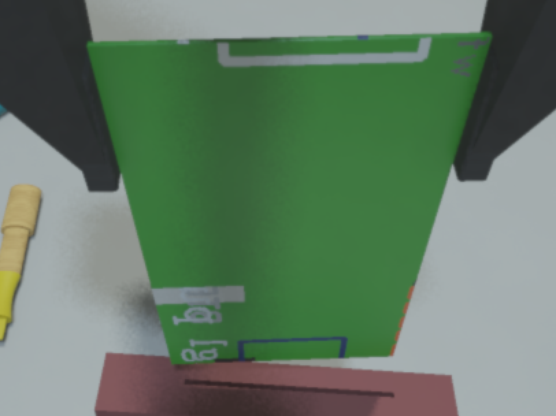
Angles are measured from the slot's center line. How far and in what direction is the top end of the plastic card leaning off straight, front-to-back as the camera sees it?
4° toward the camera
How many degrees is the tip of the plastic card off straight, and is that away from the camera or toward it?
4°, away from the camera
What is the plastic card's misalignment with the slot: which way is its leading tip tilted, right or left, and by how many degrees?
Right, 5 degrees
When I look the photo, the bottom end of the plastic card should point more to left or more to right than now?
left
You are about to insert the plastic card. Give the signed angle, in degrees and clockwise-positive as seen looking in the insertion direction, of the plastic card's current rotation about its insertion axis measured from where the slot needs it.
-3°
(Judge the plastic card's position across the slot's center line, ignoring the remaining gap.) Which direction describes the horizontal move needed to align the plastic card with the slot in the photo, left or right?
Right
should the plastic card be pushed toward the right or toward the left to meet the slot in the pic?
toward the right
